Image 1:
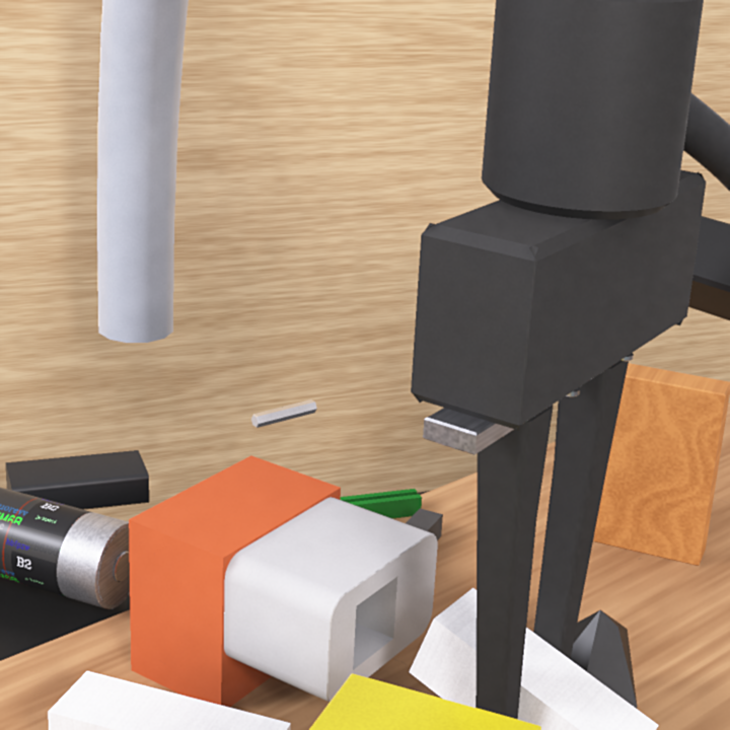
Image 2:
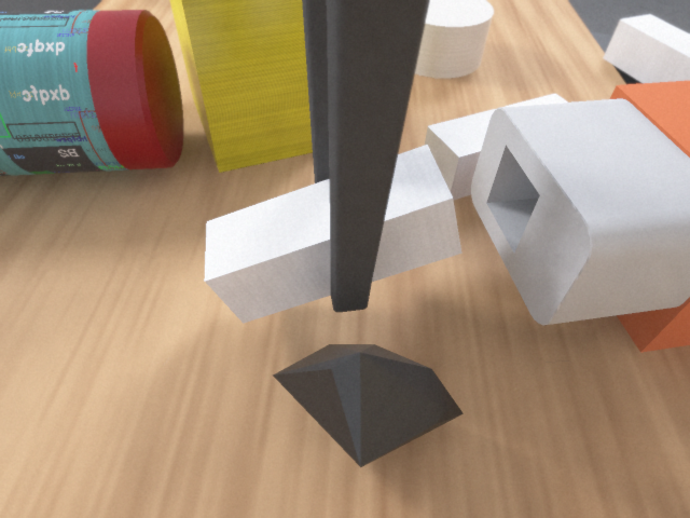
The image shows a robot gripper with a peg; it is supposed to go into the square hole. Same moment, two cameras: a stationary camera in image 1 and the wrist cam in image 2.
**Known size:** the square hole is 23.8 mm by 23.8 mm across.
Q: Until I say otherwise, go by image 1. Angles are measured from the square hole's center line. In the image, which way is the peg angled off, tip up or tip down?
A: Tip up
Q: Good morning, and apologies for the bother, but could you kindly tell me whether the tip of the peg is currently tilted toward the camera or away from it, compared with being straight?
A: Toward
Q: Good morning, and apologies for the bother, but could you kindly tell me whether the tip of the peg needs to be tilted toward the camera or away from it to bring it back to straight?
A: Away
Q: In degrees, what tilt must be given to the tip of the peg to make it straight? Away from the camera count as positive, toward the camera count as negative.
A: +11°
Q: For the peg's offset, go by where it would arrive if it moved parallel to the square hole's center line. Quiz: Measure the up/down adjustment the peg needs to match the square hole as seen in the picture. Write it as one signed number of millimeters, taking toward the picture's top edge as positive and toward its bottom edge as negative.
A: -6 mm
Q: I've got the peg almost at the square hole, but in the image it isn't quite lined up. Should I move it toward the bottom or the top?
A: bottom
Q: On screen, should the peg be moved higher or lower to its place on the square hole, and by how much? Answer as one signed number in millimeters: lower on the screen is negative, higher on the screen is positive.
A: -6 mm
